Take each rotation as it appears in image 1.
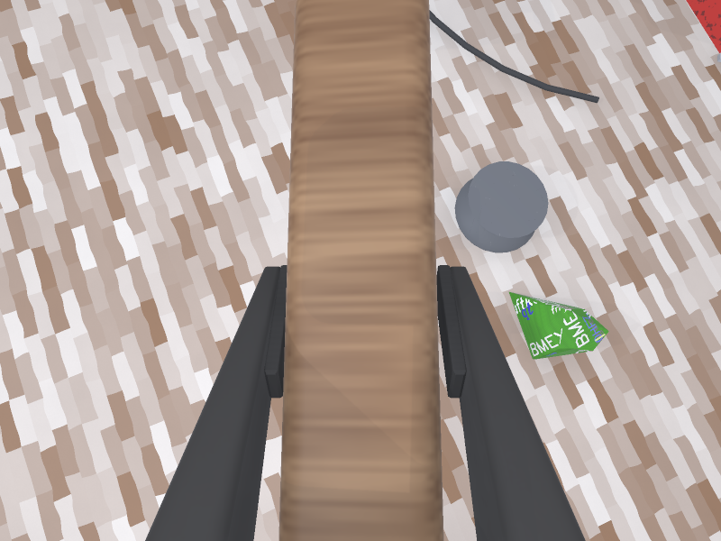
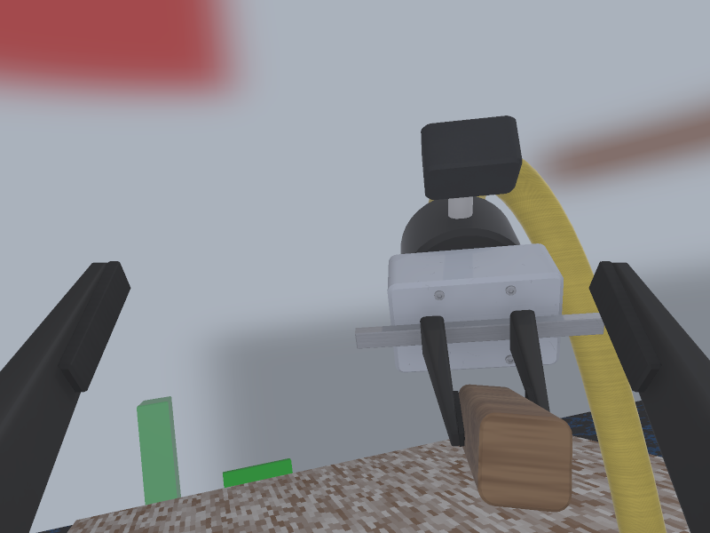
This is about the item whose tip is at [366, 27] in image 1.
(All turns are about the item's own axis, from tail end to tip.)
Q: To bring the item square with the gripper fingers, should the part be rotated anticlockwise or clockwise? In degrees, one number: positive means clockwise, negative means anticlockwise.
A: 7
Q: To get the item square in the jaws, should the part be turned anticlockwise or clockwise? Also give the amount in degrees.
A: Clockwise, 7 degrees
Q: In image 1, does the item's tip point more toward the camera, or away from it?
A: Away
